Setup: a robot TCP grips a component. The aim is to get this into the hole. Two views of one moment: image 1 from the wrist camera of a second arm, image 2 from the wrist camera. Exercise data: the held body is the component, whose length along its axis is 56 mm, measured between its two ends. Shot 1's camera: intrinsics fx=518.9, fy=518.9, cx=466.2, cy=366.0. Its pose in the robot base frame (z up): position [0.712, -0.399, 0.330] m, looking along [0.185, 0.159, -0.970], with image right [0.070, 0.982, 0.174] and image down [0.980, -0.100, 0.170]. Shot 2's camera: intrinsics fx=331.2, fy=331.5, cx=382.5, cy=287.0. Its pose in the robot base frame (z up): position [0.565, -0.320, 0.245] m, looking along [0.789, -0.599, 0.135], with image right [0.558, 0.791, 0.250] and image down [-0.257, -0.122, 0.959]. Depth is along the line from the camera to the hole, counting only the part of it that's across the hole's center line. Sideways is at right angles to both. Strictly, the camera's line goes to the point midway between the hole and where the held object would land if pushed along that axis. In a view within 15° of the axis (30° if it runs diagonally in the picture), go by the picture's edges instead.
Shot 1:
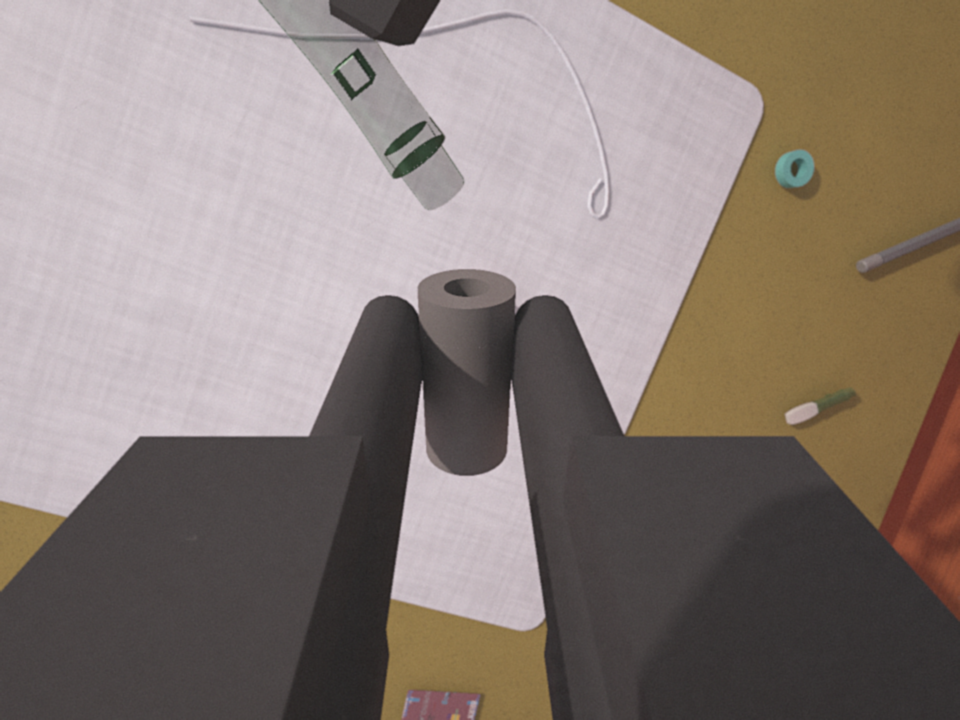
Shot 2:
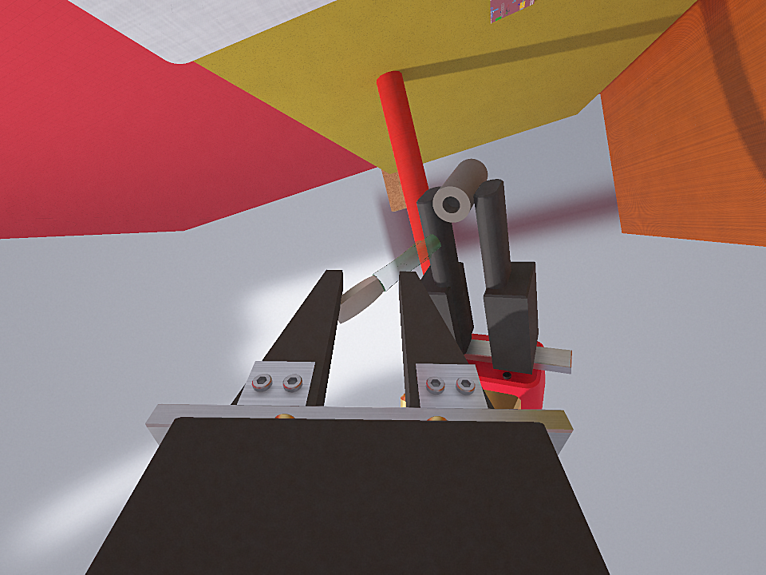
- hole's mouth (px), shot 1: (466, 287)
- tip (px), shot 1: (444, 194)
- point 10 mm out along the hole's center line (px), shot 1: (466, 233)
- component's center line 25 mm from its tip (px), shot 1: (327, 29)
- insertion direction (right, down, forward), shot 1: [0.00, 0.85, 0.53]
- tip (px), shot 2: (435, 240)
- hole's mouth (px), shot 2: (451, 205)
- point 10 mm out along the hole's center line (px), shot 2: (444, 214)
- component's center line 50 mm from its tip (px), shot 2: (345, 307)
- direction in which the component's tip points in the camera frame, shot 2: [0.78, -0.59, 0.21]
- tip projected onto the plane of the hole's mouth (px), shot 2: (447, 221)
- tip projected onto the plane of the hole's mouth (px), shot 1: (447, 307)
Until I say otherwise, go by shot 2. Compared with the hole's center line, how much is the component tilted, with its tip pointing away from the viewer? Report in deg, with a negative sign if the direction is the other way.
-29.4
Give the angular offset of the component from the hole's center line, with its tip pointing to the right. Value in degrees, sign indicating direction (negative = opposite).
18.9
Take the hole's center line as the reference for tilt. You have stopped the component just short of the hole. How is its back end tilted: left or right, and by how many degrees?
Left, 18.9°
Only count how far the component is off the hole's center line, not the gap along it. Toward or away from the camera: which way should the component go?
Toward the camera
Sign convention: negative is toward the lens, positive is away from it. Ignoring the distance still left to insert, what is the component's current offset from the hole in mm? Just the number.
8.5
